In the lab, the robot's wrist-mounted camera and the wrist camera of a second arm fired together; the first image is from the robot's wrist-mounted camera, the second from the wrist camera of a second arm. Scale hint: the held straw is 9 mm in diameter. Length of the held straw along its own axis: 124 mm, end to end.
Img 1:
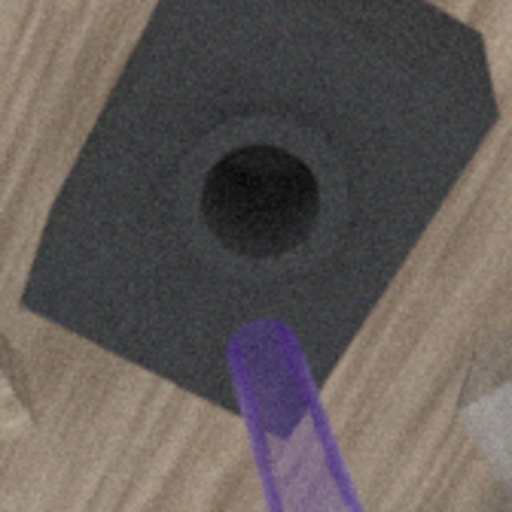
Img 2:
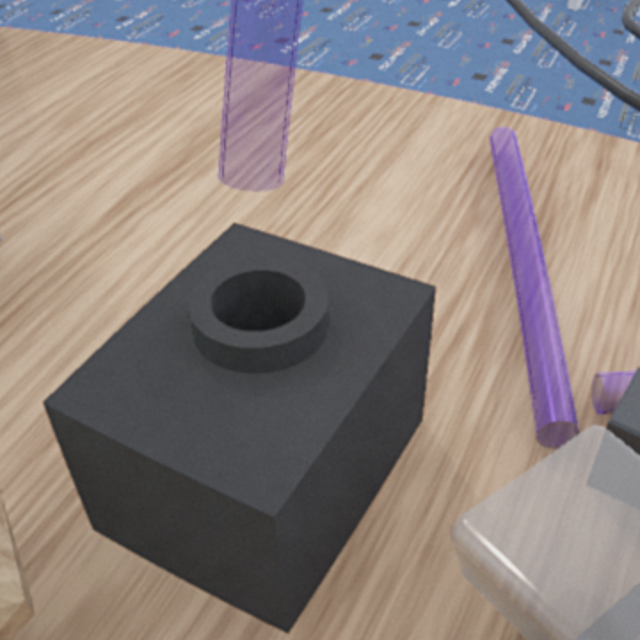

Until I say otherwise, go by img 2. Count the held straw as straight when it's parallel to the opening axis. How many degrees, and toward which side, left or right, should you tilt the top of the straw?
8 degrees, left

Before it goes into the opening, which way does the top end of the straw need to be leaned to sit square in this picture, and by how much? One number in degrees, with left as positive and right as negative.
8°

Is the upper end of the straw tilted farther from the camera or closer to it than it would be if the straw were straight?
farther

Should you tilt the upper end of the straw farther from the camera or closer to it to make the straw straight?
closer

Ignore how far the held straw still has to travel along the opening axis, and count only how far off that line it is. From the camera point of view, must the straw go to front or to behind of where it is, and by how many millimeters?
To behind, 8 mm
